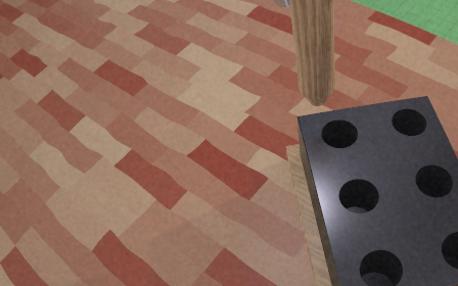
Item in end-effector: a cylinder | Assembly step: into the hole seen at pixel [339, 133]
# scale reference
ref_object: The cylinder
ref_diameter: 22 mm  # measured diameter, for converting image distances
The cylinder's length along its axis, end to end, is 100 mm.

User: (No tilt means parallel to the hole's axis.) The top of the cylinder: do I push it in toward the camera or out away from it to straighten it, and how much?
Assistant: Out away from the camera, 2 degrees

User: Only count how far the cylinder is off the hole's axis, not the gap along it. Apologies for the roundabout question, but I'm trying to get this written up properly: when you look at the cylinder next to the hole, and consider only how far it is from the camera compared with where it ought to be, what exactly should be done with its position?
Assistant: Move it closer to the camera

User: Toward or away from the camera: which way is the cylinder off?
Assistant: Away from the camera

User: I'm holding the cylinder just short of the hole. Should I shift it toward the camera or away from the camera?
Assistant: I should shift it toward the camera.

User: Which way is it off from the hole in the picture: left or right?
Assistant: Left

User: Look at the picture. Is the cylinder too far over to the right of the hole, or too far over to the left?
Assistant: left
